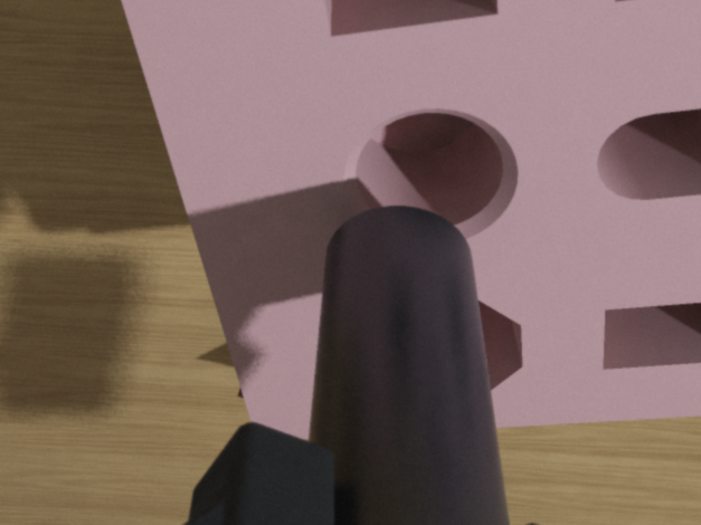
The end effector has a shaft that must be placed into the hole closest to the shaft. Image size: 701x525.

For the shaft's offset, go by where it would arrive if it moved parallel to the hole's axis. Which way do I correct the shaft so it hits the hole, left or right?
right
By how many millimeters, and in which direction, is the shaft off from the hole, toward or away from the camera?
8.0 mm away from the camera
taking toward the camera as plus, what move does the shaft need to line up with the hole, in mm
+8.0 mm
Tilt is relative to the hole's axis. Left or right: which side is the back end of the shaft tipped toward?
Left
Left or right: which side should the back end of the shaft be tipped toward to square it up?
Right
